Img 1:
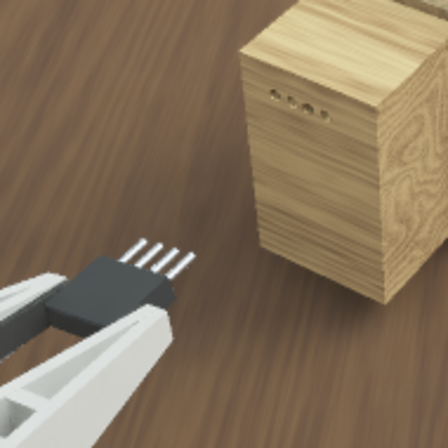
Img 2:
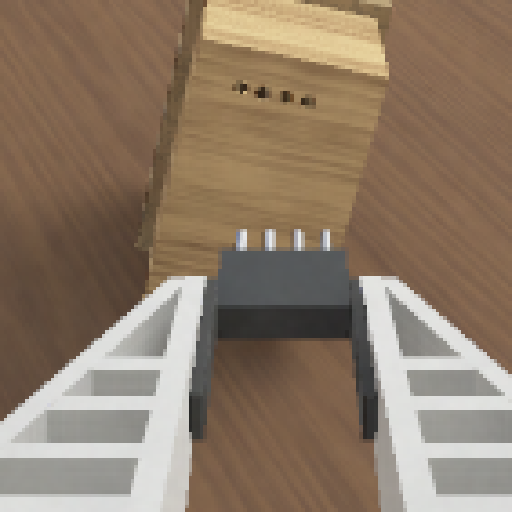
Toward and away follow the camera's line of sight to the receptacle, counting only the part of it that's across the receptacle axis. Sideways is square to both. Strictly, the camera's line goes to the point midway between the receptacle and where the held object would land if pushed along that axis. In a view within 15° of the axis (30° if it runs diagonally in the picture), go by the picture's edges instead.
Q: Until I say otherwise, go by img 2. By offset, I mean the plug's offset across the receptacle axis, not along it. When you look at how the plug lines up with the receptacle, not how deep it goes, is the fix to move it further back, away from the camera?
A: No
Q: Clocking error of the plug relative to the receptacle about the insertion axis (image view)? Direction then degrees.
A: CCW 13 deg
